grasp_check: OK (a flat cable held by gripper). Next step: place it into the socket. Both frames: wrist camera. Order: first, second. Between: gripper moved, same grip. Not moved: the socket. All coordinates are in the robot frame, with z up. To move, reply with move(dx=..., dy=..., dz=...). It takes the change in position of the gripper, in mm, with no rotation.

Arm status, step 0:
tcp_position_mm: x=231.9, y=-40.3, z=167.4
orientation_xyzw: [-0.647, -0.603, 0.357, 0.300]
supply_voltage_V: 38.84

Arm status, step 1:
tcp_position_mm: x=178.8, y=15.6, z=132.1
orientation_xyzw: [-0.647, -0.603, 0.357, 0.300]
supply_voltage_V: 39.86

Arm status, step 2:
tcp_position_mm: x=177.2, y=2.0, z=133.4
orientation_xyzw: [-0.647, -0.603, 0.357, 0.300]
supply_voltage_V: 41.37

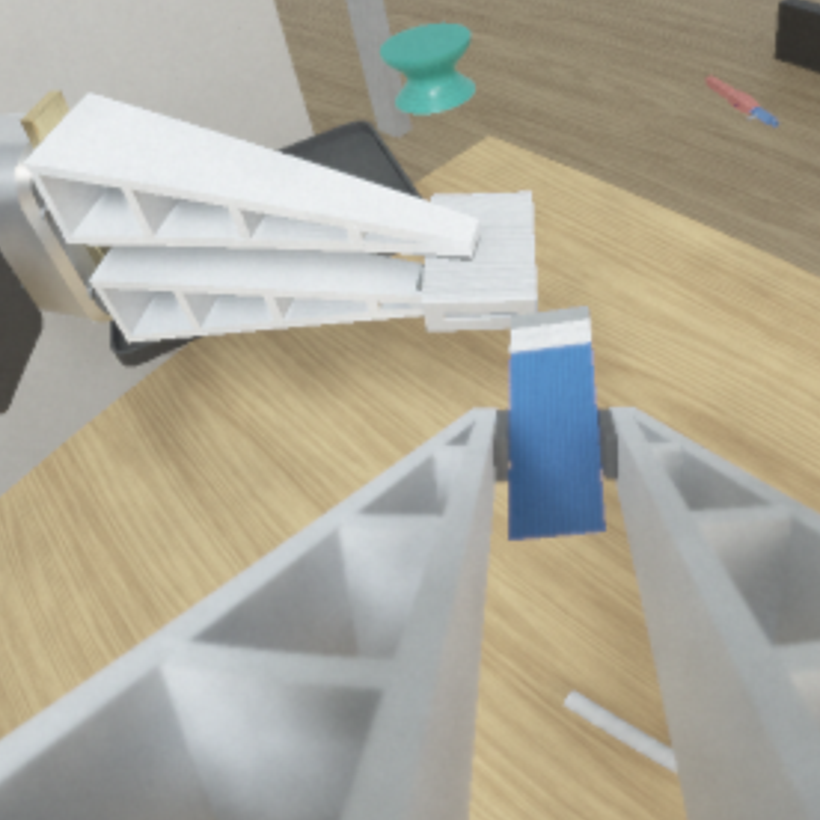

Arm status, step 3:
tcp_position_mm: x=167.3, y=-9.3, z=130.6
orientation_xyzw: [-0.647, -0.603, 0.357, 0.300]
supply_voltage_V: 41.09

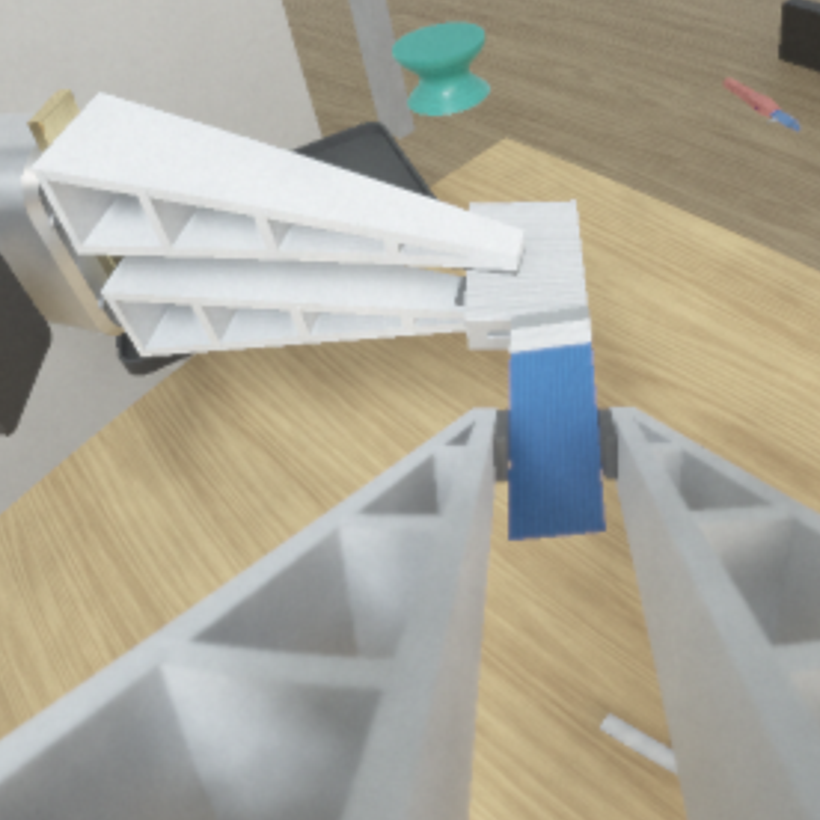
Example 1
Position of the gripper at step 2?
x=177.2, y=2.0, z=133.4
